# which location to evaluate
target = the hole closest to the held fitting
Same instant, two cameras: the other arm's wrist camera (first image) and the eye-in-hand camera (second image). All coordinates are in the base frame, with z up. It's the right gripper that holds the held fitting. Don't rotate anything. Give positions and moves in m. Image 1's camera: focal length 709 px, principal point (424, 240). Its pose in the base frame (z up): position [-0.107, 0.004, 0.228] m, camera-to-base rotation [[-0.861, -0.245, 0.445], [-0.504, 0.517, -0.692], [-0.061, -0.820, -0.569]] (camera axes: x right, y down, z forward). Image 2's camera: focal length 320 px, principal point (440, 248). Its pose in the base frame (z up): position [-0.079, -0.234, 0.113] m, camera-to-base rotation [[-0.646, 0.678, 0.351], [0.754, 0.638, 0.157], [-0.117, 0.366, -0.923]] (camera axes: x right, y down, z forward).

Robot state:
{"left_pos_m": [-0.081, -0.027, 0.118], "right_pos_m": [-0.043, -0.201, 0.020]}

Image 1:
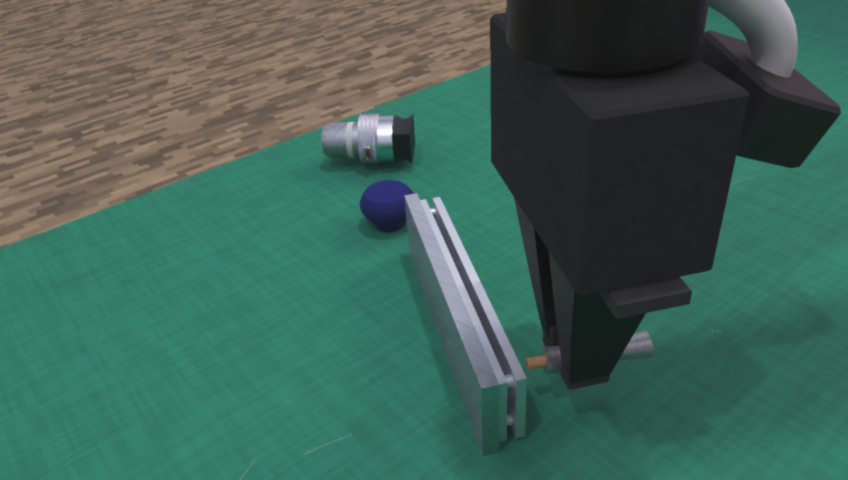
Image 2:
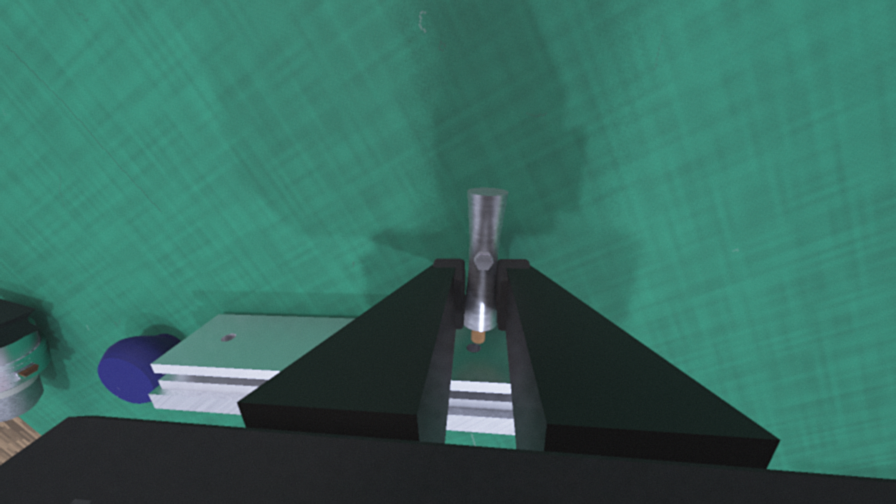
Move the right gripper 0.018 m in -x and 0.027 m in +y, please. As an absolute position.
[-0.061, -0.174, 0.020]
